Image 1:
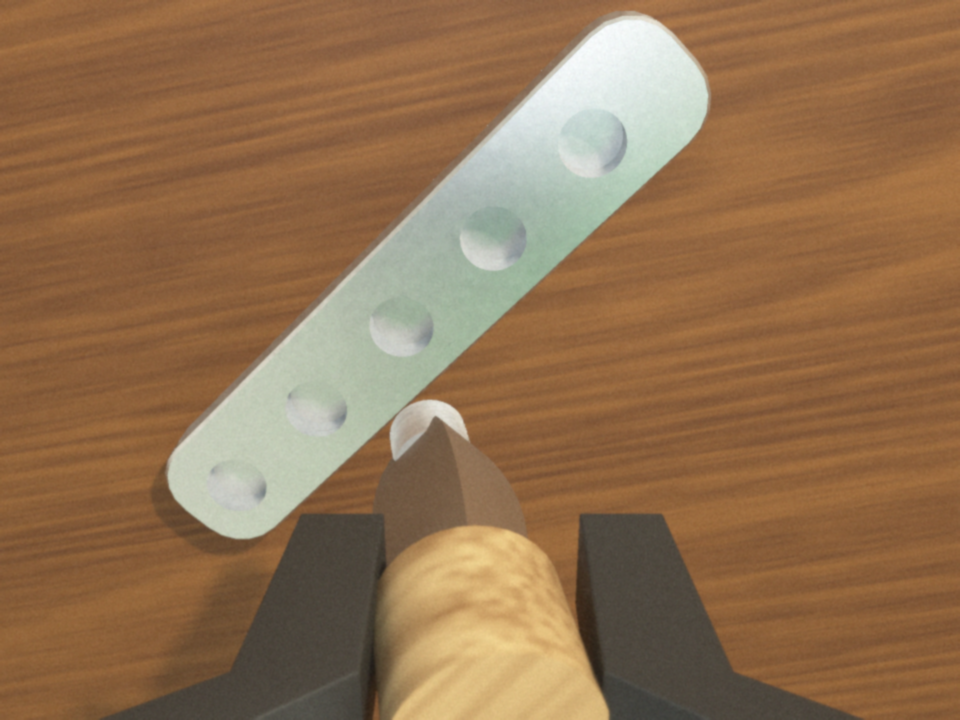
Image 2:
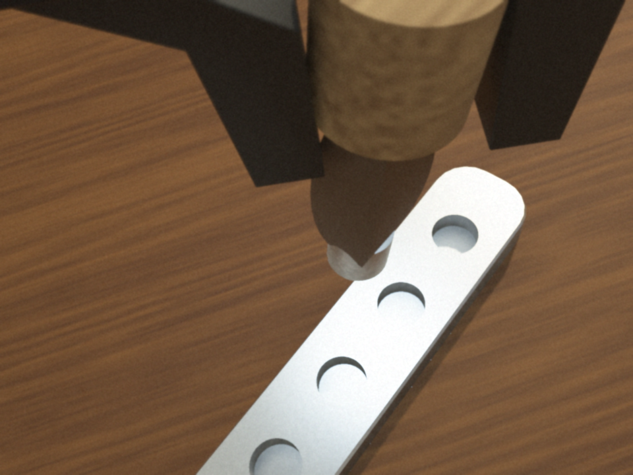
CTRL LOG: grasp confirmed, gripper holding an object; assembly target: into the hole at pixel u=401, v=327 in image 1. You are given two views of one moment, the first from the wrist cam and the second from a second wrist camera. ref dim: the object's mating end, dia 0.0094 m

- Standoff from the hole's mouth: 45.2 mm
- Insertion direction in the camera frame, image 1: [0.00, -0.41, 0.91]
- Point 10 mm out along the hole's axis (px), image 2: (337, 364)
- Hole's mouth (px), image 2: (341, 380)
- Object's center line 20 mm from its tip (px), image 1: (447, 519)
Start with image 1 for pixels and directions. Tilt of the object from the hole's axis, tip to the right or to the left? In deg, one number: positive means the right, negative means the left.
-8.7
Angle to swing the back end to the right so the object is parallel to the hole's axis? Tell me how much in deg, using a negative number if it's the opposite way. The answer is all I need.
-8.7
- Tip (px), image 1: (427, 432)
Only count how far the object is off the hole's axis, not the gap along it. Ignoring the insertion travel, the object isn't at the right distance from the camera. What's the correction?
Move it farther from the camera.
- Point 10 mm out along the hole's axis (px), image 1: (397, 350)
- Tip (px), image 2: (357, 255)
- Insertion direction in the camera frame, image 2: [0.11, 0.50, 0.86]
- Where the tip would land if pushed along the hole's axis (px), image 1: (440, 304)
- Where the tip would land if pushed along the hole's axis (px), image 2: (369, 357)
